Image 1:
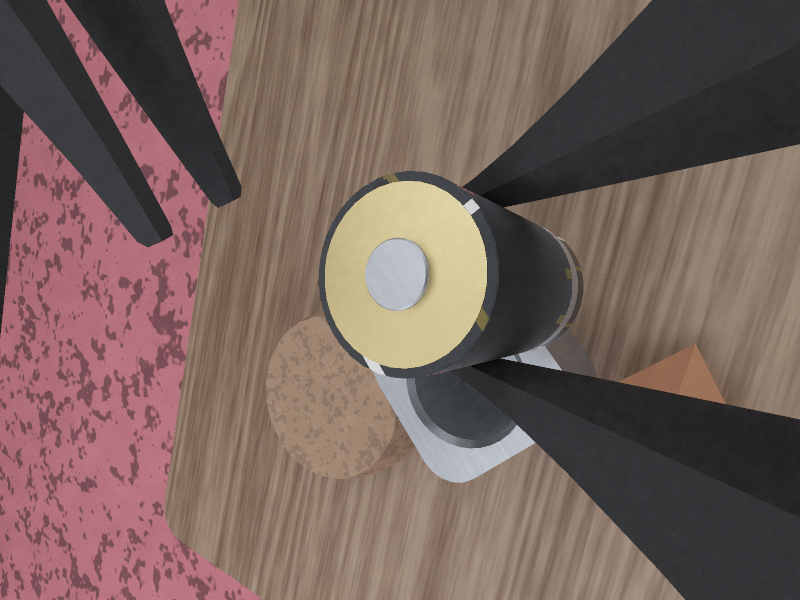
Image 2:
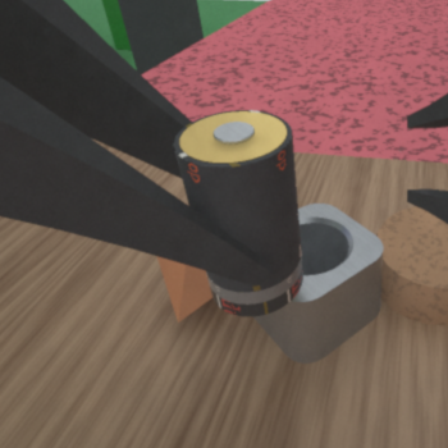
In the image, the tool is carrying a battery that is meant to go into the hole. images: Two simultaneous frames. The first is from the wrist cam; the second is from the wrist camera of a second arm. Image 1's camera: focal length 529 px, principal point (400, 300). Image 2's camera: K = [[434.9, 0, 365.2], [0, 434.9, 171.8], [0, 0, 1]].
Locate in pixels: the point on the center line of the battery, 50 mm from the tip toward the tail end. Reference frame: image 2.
(239, 166)

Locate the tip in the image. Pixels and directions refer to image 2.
(258, 280)

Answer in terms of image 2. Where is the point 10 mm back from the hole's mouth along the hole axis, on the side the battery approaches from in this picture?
(308, 225)

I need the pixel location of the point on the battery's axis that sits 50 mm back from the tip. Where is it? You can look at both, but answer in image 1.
(430, 278)

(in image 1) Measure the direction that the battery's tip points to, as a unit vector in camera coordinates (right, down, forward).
[0.50, 0.01, 0.87]

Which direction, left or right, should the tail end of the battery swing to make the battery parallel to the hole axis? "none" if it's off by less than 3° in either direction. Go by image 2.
none

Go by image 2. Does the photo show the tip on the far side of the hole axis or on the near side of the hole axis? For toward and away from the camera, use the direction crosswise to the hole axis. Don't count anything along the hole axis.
near side

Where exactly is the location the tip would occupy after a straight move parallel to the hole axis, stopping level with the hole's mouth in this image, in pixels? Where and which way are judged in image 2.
(260, 296)

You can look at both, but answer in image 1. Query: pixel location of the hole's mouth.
(463, 383)

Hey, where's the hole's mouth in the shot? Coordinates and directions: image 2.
(310, 243)

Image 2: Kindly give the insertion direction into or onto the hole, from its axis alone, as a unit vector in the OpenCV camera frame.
[-0.01, 0.85, 0.53]

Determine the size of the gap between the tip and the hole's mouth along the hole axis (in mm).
8.6 mm

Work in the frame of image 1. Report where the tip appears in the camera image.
(517, 287)

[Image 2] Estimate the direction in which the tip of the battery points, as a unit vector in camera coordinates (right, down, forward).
[-0.03, 0.83, 0.56]

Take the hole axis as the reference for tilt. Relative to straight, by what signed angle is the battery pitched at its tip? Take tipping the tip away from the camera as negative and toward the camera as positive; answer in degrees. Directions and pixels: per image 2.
-2°

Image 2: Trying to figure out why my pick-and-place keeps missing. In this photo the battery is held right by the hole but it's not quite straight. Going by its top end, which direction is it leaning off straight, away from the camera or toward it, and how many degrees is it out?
Toward the camera, 2°

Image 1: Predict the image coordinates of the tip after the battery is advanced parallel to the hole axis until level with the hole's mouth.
(527, 287)
